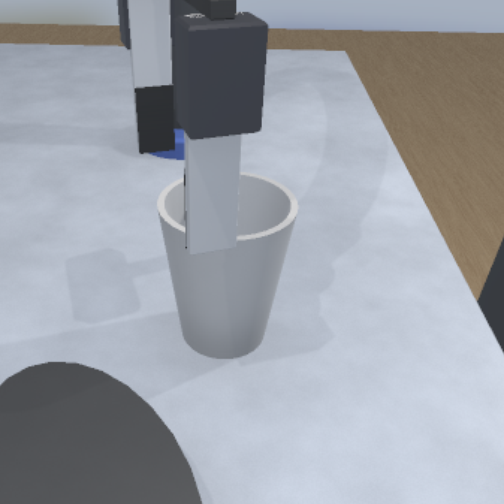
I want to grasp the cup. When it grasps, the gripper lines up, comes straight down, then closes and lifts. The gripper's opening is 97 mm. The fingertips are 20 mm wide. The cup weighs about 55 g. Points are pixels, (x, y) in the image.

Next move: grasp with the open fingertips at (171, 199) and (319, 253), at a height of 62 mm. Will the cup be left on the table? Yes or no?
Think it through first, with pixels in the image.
Way in: clear.
The fingers overlap it by 24 mm from their tips.
Width at the pads: 65 mm
Once gripped, the pads press on it about 5° from head-on.
Weight: about 55 g
Center of mass: (225, 274), 22 mm horizontally from the middle of where it's gripped
The pads can hold that.
Answer: No
